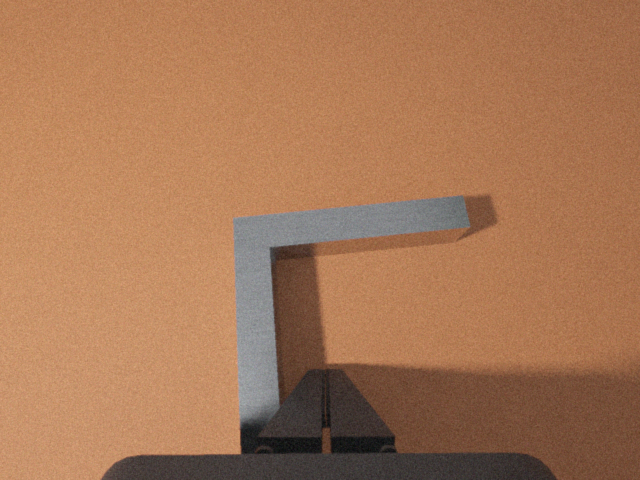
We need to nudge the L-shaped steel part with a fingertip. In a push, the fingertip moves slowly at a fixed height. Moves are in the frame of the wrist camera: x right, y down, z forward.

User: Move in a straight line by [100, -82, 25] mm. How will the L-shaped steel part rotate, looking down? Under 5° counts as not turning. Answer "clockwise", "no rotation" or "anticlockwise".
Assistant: no rotation
